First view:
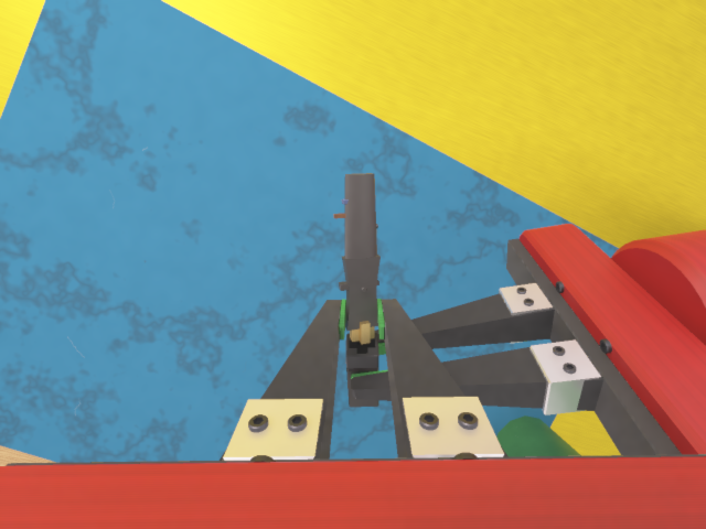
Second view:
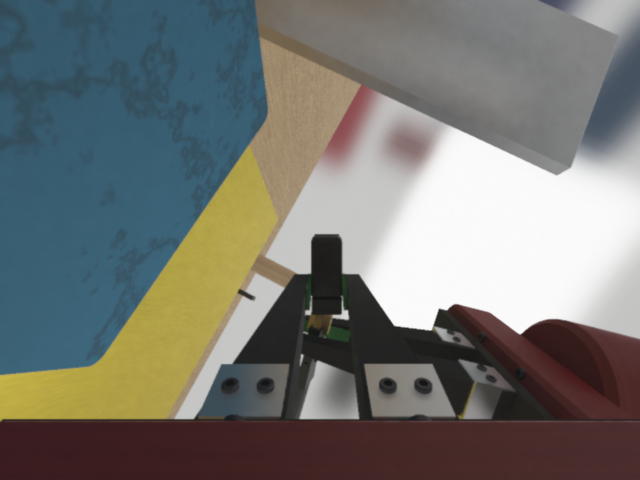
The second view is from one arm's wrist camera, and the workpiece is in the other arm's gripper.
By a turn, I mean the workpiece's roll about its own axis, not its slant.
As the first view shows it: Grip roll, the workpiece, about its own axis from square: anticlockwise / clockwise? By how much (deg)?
17° anticlockwise
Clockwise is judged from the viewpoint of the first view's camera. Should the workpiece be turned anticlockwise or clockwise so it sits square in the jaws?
Clockwise
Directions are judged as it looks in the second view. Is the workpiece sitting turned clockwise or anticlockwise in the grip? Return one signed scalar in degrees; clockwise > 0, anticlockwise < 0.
+17
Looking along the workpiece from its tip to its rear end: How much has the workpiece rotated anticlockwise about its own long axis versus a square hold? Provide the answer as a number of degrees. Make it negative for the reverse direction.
-17
